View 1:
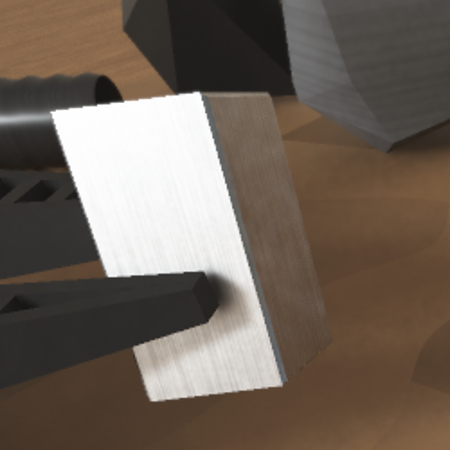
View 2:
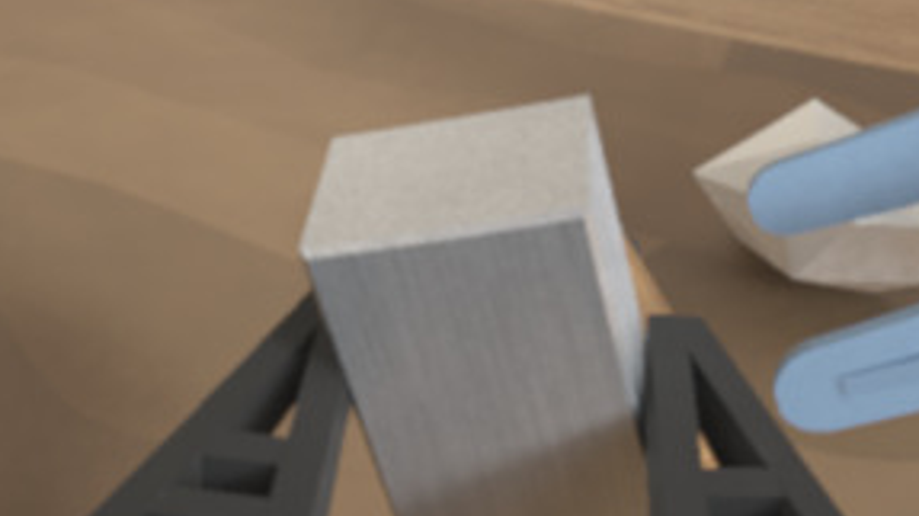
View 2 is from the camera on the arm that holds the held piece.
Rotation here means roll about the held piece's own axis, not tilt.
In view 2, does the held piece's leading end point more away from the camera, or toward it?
away

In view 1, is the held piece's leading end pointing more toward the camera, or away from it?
toward

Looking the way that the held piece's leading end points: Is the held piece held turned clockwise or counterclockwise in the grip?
counterclockwise
